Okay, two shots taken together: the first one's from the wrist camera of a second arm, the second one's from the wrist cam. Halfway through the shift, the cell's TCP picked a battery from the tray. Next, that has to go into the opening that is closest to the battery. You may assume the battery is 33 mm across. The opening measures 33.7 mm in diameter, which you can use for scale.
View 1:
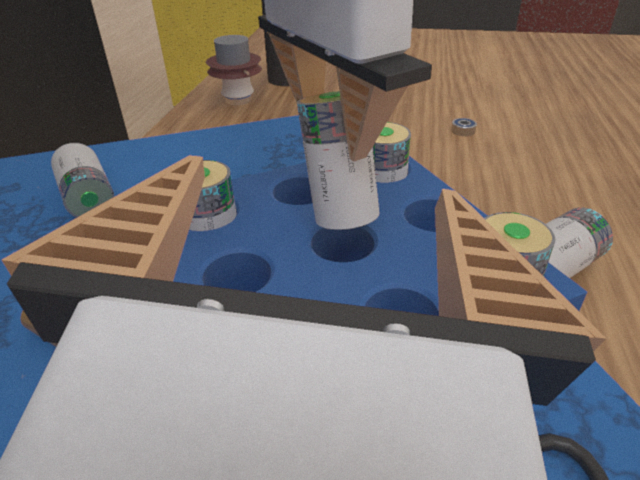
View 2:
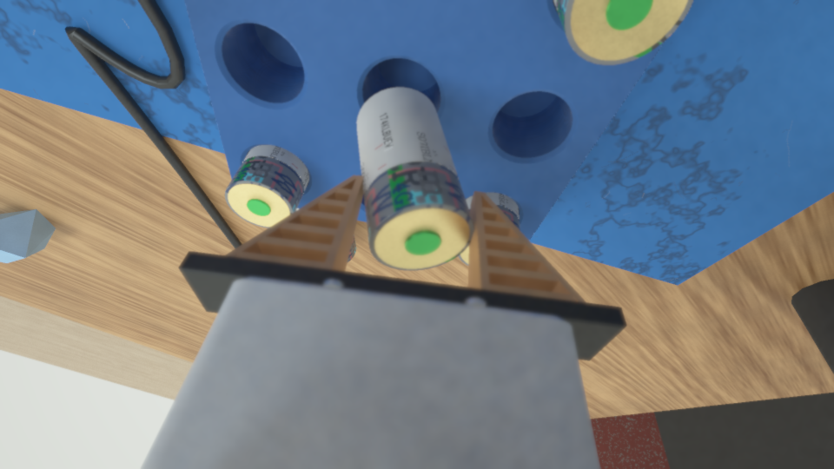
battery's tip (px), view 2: [397, 124]
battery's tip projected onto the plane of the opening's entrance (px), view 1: [347, 237]
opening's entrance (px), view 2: [400, 100]
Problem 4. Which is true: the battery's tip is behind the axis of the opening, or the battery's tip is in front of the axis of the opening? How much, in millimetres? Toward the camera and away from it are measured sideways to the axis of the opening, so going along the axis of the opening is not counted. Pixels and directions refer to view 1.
2.2 mm behind
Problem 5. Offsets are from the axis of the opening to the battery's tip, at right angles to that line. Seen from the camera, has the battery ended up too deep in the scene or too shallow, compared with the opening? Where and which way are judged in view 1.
Too deep
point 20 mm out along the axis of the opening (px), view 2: [394, 127]
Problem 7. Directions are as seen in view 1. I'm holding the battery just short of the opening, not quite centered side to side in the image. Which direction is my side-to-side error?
Rightward.
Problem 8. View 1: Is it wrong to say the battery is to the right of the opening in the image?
No
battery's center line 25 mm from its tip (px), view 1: [341, 170]
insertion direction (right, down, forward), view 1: [0.02, 0.80, 0.60]
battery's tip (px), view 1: [347, 216]
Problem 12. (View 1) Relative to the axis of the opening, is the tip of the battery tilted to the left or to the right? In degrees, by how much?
8° right
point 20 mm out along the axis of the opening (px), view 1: [343, 208]
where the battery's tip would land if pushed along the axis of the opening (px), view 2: [401, 106]
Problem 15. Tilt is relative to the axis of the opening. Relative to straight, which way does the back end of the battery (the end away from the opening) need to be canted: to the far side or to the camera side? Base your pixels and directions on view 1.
Camera side
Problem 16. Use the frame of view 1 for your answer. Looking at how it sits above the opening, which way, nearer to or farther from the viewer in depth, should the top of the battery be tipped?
Toward the viewer
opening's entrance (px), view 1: [342, 239]
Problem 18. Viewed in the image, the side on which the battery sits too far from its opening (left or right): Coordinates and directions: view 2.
Right
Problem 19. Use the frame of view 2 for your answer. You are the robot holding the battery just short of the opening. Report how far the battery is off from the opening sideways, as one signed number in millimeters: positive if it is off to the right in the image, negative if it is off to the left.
+1.0 mm
